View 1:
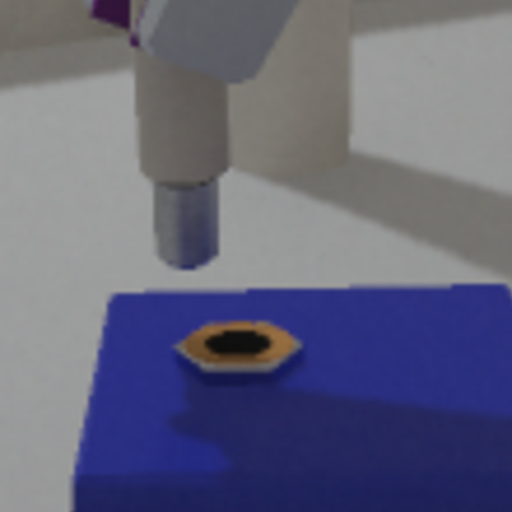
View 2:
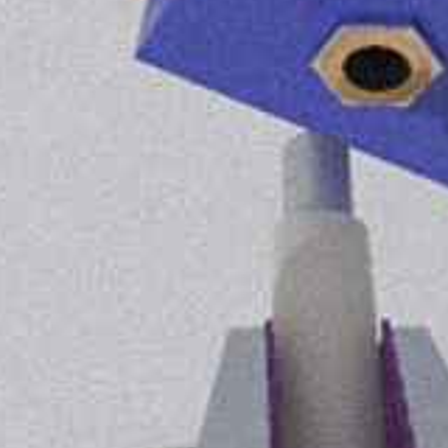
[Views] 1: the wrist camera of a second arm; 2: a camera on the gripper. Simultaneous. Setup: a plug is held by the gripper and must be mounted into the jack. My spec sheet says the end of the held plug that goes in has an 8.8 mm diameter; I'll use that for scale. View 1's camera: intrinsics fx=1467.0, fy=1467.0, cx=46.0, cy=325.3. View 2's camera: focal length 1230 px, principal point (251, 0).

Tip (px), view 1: (188, 259)
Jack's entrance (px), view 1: (238, 343)
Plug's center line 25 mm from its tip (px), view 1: (181, 87)
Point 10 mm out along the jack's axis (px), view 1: (236, 275)
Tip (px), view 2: (314, 144)
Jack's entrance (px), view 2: (376, 68)
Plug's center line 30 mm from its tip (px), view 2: (326, 359)
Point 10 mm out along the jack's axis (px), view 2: (374, 126)
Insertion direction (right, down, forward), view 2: [0.10, -0.69, 0.72]
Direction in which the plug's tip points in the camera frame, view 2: [-0.01, -0.73, 0.69]
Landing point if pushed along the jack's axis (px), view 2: (319, 83)
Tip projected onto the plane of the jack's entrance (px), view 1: (190, 330)

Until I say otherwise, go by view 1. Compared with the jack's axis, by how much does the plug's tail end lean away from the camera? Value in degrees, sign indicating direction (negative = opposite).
-7

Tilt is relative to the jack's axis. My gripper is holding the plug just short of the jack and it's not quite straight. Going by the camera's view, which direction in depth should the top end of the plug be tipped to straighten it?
Away from the camera

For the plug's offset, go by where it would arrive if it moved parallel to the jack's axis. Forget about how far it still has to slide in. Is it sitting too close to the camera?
No

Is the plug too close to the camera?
No.
